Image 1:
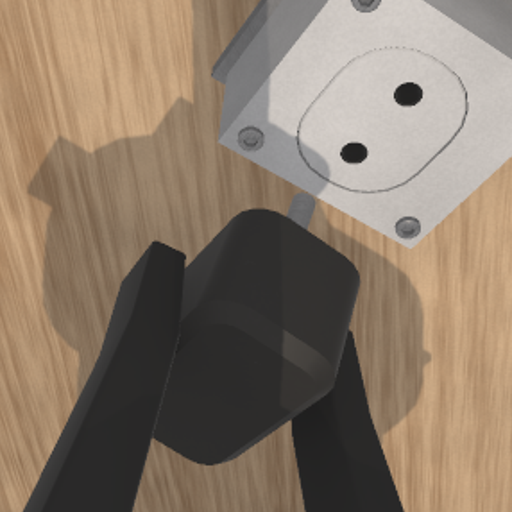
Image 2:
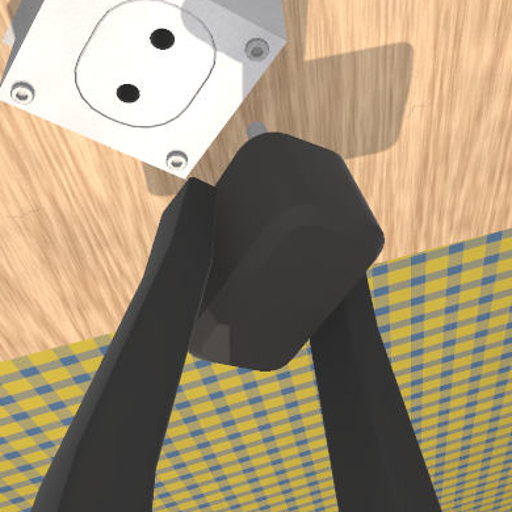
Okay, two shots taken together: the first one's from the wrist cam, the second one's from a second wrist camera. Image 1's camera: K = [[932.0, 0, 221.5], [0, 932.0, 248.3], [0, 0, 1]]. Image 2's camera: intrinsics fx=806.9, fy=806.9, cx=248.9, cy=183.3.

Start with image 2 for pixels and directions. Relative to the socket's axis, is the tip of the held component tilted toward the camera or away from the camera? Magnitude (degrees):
Away, 2 degrees

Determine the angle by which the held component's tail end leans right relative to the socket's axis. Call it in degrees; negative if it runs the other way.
12

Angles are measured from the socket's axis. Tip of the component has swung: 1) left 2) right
1
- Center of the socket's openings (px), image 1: [380, 124]
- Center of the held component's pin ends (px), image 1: [276, 227]
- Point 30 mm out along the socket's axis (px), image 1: [387, 211]
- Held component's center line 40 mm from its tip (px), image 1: [217, 386]
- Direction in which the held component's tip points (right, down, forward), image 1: [0.28, -0.66, 0.70]
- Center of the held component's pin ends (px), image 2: [233, 161]
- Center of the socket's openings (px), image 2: [144, 67]
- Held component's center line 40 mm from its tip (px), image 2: [282, 292]
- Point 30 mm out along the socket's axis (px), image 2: [137, 140]
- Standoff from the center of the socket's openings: 37 mm
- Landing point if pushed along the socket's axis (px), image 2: [229, 67]
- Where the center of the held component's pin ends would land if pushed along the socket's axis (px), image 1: [282, 117]
